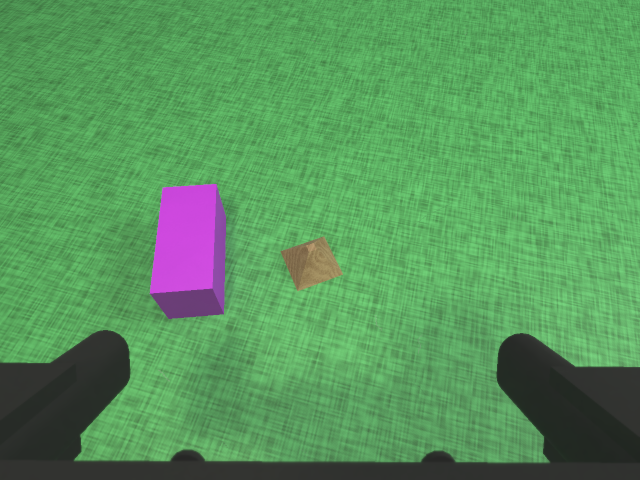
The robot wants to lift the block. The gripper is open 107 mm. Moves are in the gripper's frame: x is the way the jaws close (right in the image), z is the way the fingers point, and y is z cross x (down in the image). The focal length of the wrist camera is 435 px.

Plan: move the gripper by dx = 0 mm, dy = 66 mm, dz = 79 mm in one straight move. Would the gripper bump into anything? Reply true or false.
true

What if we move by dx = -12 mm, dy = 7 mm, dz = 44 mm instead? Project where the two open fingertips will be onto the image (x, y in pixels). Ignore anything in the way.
(149, 330) and (418, 332)

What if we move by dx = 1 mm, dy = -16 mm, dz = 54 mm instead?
(187, 268) and (446, 270)

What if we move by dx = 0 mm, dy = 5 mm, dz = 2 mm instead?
(135, 374) and (491, 376)
